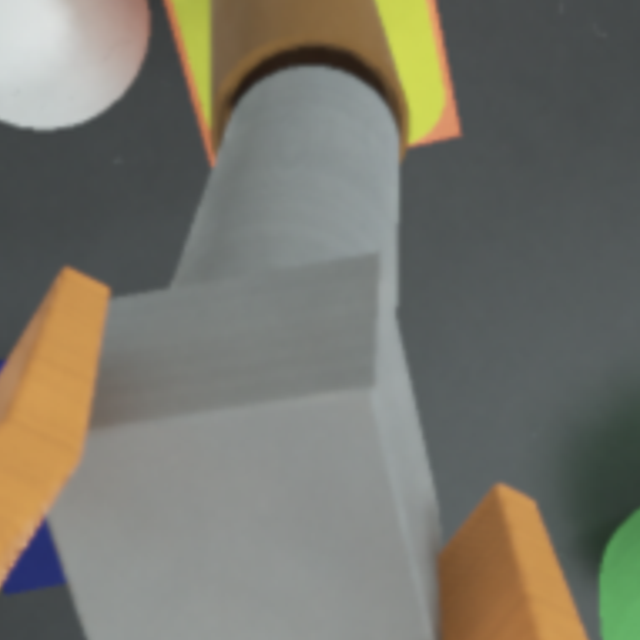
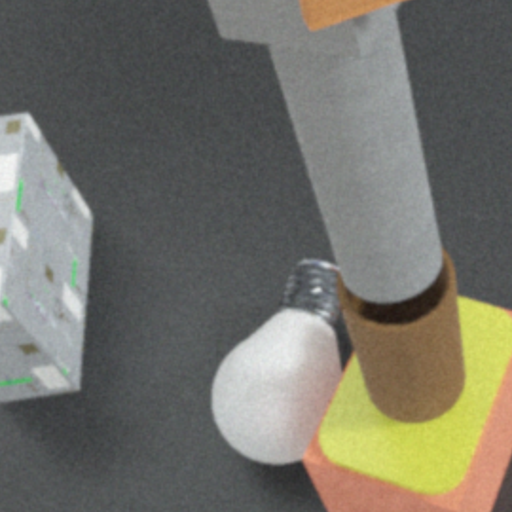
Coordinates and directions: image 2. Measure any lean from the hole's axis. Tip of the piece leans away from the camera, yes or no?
No

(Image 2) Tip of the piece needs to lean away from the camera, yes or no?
Yes

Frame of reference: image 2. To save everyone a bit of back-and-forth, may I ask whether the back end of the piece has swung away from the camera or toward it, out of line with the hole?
Away

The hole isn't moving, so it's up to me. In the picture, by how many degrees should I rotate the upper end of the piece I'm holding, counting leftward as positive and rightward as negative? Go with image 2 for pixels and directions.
-2°
